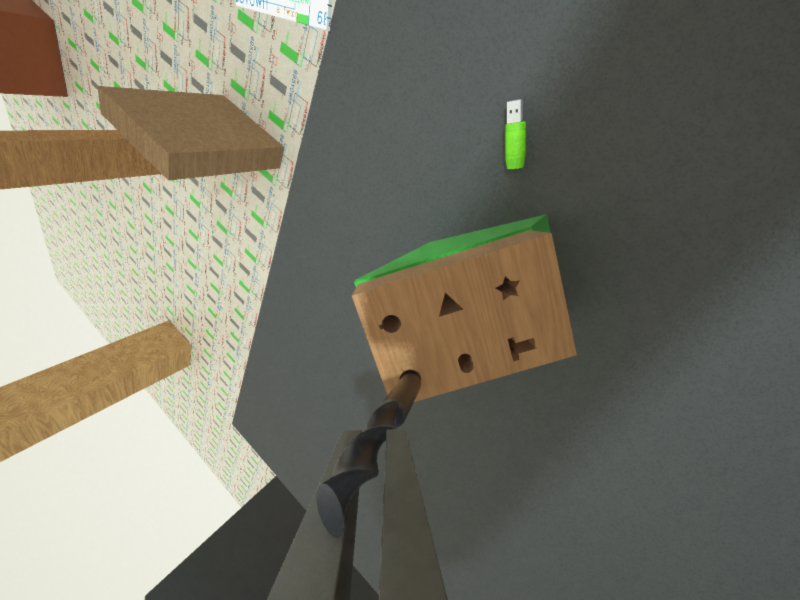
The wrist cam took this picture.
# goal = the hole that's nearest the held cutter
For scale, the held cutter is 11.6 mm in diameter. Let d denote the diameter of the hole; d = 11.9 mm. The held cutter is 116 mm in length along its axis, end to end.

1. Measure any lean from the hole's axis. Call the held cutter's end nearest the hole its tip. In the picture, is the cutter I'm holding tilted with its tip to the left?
No
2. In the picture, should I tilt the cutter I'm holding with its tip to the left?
Yes
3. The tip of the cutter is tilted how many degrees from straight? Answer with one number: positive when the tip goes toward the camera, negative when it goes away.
-15°
